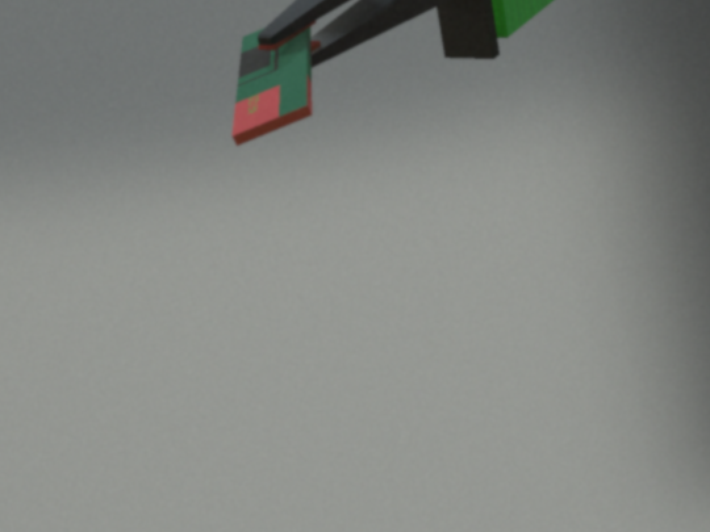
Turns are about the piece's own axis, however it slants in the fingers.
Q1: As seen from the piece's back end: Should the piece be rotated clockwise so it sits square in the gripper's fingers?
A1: No

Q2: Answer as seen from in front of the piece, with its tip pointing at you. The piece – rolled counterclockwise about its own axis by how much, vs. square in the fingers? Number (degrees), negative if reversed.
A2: 13

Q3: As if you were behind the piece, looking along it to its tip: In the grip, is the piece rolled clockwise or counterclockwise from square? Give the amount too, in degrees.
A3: 13° clockwise
